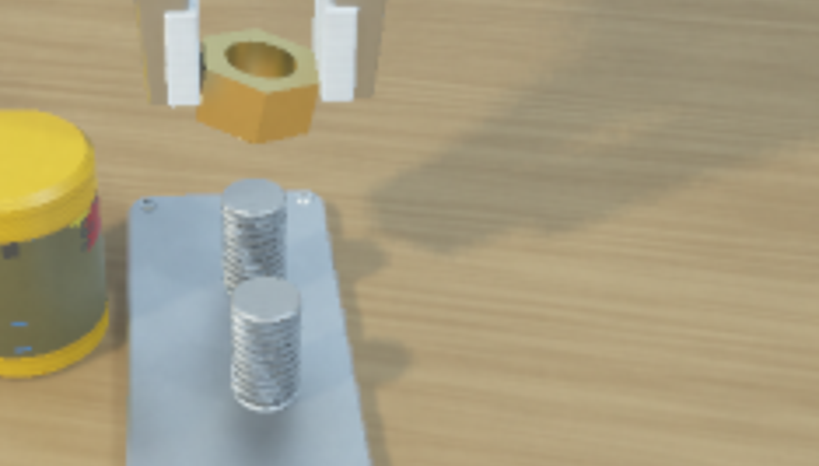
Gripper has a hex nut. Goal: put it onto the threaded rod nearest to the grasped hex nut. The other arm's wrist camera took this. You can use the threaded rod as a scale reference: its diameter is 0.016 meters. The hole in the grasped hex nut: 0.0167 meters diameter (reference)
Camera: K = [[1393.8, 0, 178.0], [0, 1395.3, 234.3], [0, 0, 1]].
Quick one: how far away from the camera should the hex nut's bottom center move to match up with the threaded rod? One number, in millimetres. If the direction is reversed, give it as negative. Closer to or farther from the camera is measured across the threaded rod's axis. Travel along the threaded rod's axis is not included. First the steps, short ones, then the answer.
Bottom at [250, 111], threaded rod at [253, 195]
Gap along the axis ≈ 24.1 mm
Pushed straight on, it lands at [250, 197]
Its miss has a component of 2.1 px towards the camera
Scale that way ≈ 2.41 px/mm
Offset = 2.1 / 2.41 = 0.9 mm
Answer: 0.9

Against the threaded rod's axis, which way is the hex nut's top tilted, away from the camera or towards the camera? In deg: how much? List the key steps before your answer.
Bottom at [250, 111]
10 mm back along its center line: [258, 73]
If it were straight, that would be at [249, 73]
The difference has a component of 0.6 px away from the camera
At about 2.26 px/mm, that's 0.6 / 2.26 = 0.3 mm
Its top leans asin(0.3 / 10) = 2° that way, so its bottom points towards the camera
Answer: 2° away

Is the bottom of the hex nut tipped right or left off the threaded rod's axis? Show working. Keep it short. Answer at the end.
Bottom at [250, 111]
10 mm back along its center line: [258, 73]
If it were straight, that would be at [249, 73]
The difference has a component of 8.3 px right
At about 4.46 px/mm, that's 8.3 / 4.46 = 1.9 mm
Its top leans asin(1.9 / 10) = 11° that way, so its bottom points left
Answer: Left
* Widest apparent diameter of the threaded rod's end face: 60 px
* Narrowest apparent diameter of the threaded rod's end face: 35 px
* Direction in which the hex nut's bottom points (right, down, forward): [-0.15, 0.80, 0.58]
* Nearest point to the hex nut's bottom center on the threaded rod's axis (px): [253, 109]
